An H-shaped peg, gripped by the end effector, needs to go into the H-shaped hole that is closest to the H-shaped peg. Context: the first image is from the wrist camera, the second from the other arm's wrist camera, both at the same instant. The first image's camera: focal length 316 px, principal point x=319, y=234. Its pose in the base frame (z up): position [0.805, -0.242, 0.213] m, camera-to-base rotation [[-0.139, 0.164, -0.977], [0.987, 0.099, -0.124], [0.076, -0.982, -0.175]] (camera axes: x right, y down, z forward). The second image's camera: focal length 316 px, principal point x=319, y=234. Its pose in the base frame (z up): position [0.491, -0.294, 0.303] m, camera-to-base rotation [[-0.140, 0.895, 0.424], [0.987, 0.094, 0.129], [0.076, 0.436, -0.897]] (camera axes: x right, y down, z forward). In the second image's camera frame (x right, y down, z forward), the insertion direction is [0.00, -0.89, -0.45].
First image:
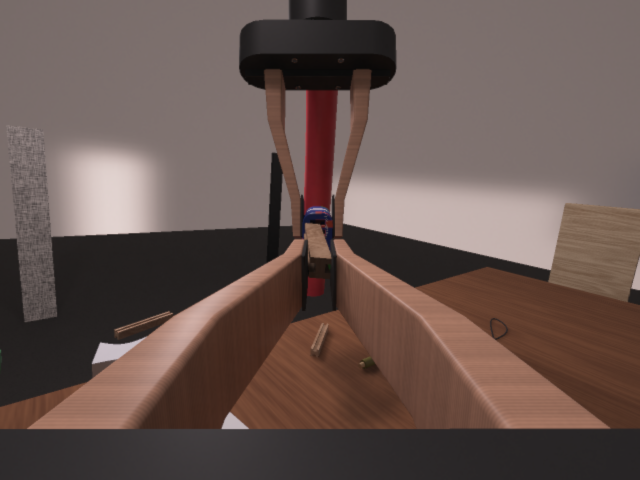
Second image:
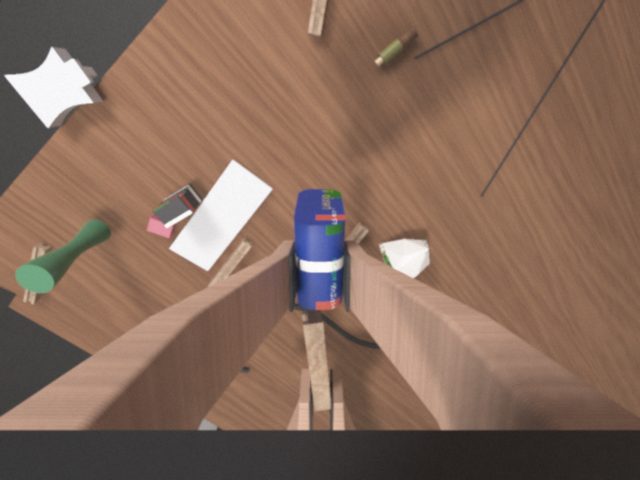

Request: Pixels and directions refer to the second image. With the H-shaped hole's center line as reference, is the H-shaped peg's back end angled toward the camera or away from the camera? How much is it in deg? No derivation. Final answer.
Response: Away, 3.3°

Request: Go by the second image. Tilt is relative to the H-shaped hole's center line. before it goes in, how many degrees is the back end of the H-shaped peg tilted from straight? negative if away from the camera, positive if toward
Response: -3.3°

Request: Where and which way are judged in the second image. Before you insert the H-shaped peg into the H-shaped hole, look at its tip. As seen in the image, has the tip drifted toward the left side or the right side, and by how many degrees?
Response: The left side, 4.3 degrees

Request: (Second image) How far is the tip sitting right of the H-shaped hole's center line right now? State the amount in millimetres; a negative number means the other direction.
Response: -4

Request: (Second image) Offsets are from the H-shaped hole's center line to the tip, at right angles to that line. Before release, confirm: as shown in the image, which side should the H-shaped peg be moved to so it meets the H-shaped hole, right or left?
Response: Right

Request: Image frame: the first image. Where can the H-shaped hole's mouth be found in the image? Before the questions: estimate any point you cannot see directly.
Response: x=317, y=227

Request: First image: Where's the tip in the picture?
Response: x=311, y=230

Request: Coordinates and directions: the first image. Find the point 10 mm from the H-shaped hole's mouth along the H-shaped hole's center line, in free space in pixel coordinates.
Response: x=317, y=229

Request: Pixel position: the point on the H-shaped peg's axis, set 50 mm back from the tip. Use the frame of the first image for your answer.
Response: x=317, y=253

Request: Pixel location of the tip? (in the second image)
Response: x=312, y=316

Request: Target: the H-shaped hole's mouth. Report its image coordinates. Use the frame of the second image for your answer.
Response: x=319, y=296

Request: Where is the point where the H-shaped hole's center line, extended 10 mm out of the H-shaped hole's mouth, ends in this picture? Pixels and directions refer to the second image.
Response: x=319, y=312

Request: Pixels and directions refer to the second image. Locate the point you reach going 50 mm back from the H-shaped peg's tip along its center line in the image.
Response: x=319, y=379

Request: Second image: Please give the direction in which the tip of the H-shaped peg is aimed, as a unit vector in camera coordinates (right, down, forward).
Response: [-0.07, -0.86, -0.50]

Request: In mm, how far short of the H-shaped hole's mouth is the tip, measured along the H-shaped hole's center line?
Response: 13 mm

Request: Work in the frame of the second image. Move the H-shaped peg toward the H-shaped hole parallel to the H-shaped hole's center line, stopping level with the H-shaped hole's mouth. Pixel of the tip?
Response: x=311, y=295

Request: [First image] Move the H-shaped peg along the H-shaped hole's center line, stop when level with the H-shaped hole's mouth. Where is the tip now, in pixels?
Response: x=312, y=227

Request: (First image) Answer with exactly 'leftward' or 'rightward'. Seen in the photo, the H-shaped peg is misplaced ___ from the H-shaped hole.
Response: leftward

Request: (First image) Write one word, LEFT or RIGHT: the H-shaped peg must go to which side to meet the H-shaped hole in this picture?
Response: RIGHT
